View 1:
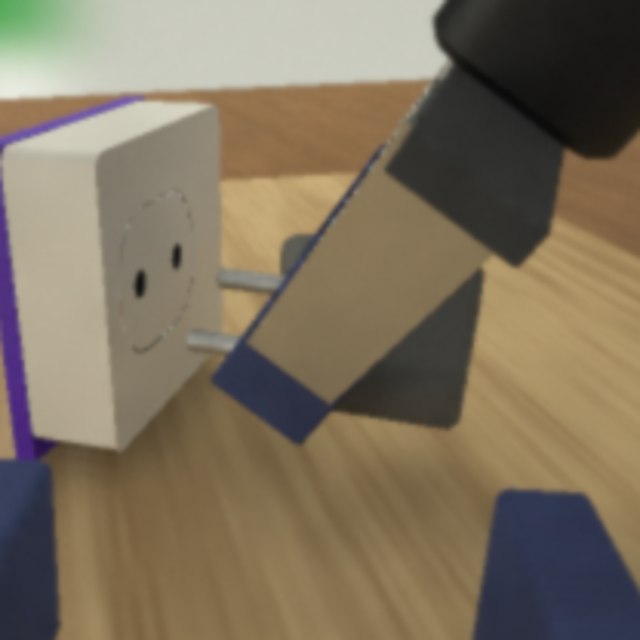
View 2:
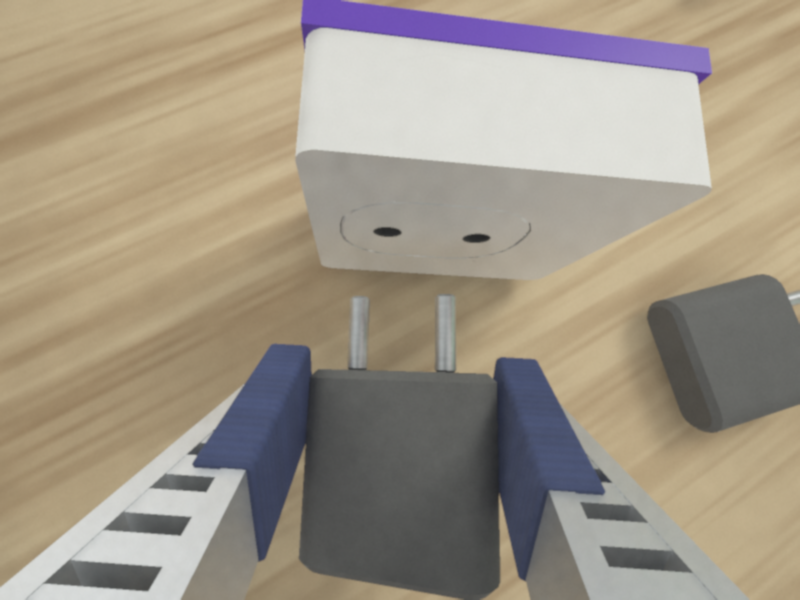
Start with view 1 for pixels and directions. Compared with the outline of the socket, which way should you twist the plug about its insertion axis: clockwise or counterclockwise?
Twist it clockwise.
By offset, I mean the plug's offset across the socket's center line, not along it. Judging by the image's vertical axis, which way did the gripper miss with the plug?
Down
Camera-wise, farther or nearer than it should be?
Nearer
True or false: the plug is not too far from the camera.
True
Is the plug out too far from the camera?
No
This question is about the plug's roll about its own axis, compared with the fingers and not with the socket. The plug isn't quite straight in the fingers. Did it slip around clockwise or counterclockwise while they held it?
It slipped around counterclockwise, 15 degrees.
